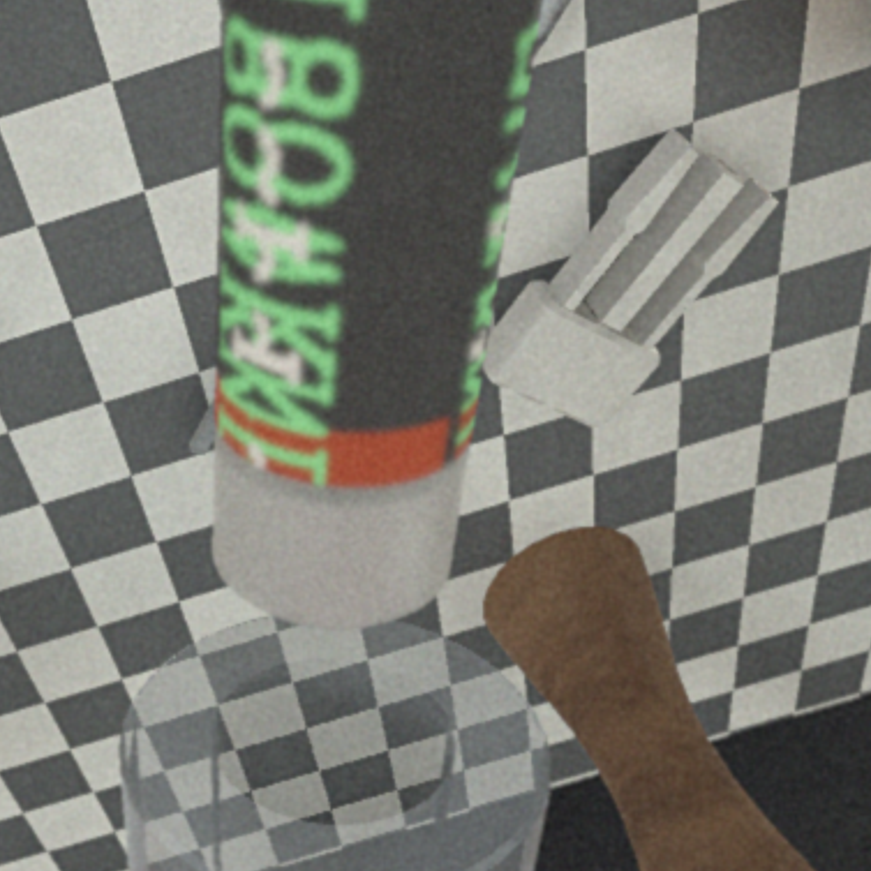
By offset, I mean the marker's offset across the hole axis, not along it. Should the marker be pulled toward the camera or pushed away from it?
pulled

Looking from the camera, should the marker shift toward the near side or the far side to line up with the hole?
Near side

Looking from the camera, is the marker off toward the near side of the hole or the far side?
Far side

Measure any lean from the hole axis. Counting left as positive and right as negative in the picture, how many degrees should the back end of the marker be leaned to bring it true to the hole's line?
2°

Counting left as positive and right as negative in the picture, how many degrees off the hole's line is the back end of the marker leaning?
-2°

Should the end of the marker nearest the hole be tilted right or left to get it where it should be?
right
